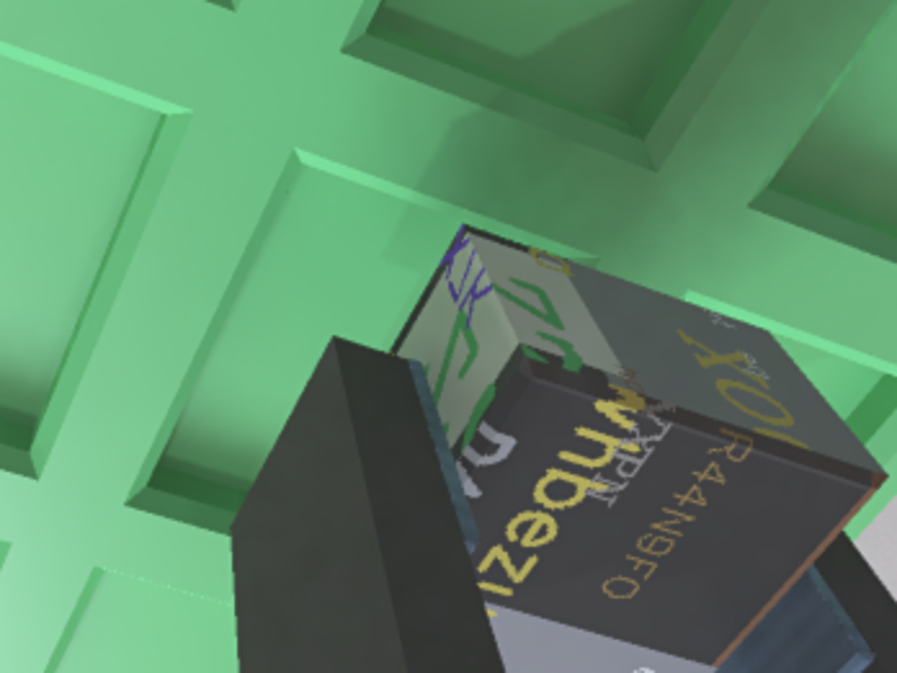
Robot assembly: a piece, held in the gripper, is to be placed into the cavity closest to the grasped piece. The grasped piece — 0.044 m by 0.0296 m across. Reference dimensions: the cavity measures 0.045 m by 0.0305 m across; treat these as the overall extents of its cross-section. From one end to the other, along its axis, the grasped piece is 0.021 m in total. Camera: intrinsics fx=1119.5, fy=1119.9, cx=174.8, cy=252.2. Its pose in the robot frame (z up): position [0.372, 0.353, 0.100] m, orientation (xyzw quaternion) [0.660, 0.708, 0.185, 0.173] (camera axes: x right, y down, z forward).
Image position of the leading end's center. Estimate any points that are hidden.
(489, 461)

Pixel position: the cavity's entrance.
(346, 390)

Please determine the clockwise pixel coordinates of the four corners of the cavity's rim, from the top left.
(303, 171), (574, 268), (380, 567), (144, 497)

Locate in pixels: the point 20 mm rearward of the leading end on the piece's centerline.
(552, 630)

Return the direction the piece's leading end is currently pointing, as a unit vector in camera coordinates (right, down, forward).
[0.00, -0.50, 0.87]

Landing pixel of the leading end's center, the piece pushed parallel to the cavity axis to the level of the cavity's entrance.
(448, 352)

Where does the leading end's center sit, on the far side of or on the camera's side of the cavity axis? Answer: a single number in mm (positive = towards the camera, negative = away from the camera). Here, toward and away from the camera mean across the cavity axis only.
1.3

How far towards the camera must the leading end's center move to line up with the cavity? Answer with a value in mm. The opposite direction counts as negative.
-1.3

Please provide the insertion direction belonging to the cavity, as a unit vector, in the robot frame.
[0.00, 0.00, -1.00]

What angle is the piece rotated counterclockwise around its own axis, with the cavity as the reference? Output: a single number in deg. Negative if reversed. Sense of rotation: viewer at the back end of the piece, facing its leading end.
0

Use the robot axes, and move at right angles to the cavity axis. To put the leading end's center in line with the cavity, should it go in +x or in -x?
+x

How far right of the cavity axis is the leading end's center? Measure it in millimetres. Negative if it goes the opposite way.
11.7

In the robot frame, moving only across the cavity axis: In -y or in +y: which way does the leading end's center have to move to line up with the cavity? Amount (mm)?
-y, 10.3 mm

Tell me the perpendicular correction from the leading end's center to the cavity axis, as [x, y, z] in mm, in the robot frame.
[5.7, -10.3, 0.0]

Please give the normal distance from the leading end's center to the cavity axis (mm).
11.8 mm
